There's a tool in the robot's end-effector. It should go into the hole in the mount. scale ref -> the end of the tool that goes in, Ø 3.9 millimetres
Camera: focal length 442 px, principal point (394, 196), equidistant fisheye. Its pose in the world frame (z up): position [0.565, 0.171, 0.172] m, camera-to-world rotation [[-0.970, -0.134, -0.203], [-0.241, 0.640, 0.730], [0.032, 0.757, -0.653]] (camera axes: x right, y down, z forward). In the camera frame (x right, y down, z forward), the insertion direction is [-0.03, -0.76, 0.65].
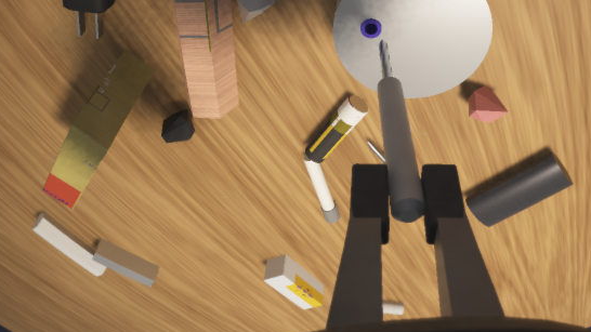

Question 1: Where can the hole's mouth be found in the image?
(371, 29)

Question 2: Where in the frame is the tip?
(382, 40)

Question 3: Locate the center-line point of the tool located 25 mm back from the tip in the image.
(386, 66)

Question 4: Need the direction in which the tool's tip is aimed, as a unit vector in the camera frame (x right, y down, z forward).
[-0.09, -0.70, 0.71]

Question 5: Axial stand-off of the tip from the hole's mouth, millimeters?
9.6 mm

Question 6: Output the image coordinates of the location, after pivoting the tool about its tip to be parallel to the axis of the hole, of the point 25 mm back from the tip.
(382, 70)

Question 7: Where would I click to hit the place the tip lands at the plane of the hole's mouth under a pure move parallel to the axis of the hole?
(381, 29)

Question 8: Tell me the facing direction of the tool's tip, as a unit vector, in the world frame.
[0.03, 0.09, -1.00]

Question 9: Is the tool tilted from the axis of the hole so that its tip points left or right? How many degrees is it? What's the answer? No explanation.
3° left

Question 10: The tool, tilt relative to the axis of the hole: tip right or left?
Left

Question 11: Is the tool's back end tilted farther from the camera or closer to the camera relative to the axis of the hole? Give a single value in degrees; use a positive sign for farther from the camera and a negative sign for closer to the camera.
-5

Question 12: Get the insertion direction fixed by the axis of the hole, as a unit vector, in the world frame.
[0.00, 0.00, -1.00]

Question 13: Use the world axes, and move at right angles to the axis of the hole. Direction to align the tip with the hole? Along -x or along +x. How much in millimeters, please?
4.8 mm +x

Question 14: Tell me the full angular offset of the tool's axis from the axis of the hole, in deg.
5
